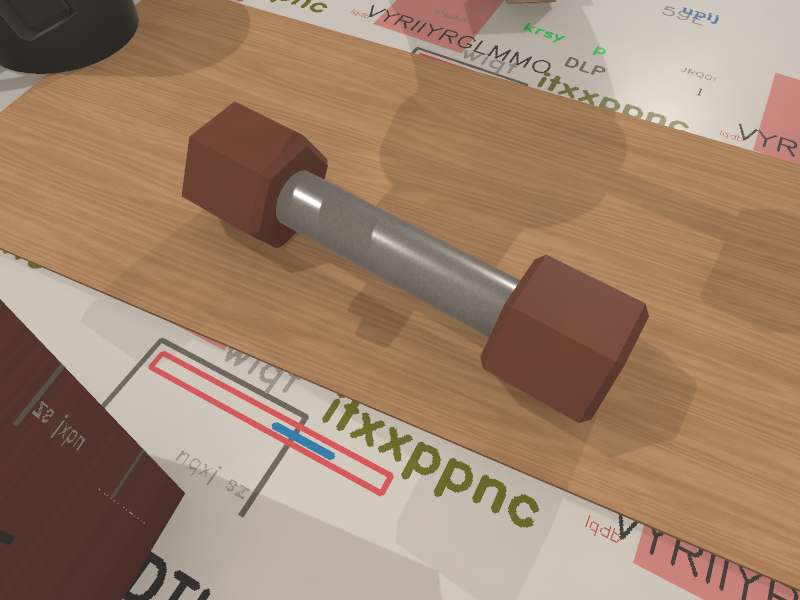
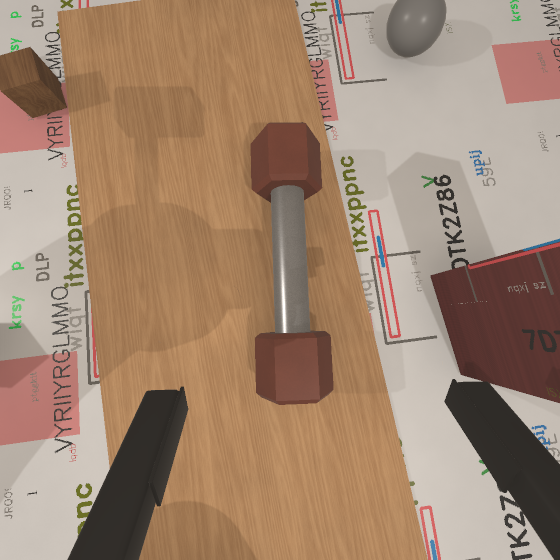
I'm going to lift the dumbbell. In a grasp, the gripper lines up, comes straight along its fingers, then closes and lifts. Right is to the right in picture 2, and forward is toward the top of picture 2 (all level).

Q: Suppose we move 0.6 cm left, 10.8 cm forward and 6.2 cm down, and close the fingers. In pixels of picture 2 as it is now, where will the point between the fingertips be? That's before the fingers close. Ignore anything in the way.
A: [288, 183]

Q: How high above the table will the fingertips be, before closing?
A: 5.6 cm

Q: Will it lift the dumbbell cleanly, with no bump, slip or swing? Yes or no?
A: No
